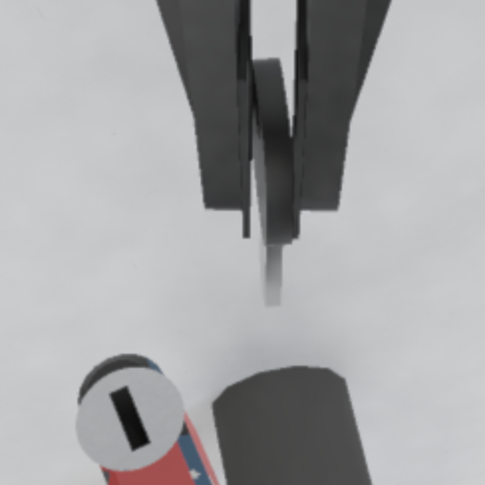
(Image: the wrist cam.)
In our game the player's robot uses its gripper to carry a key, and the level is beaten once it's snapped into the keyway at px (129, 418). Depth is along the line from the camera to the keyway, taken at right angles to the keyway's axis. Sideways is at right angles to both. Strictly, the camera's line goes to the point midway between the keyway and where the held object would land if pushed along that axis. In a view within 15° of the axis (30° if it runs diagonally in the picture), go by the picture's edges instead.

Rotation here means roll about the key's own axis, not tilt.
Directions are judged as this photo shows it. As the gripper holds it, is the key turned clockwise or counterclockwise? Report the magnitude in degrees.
7 deg counterclockwise

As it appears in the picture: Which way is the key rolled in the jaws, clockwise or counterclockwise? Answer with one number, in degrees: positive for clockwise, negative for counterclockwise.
-7

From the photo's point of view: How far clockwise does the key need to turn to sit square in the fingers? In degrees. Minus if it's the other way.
+7

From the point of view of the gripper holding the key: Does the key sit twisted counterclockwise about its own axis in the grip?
Yes
